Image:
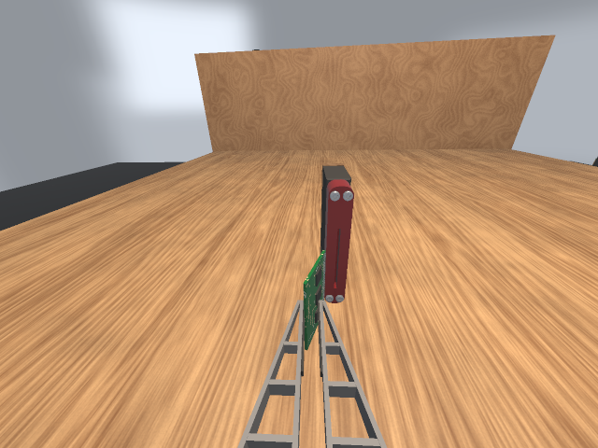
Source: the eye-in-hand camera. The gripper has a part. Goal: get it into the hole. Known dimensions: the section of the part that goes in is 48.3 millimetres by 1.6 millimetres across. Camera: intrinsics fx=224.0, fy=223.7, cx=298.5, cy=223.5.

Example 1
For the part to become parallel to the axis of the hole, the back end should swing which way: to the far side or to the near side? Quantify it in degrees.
Far side, 4 degrees
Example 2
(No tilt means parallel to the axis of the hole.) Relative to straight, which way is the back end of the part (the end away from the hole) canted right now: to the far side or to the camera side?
Camera side
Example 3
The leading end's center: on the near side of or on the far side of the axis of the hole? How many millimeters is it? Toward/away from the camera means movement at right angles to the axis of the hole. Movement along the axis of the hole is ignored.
Far side, 5.6 mm
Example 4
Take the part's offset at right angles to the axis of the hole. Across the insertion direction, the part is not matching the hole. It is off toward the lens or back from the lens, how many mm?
Back from the lens, 5.6 mm.
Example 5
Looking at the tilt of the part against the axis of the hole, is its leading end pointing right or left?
Right
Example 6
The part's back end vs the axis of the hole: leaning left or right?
Left
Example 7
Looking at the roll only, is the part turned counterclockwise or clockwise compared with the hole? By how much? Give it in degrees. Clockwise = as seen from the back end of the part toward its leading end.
0 degrees
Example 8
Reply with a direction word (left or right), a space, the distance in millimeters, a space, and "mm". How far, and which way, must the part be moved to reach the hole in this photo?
right 10.5 mm
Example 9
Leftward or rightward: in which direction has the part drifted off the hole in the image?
Leftward
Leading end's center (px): (323, 282)
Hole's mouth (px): (337, 260)
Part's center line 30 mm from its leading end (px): (306, 317)
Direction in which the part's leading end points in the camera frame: [0.39, -0.41, 0.82]
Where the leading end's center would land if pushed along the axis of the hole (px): (322, 268)
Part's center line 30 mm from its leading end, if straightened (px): (326, 321)
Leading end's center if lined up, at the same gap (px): (339, 273)
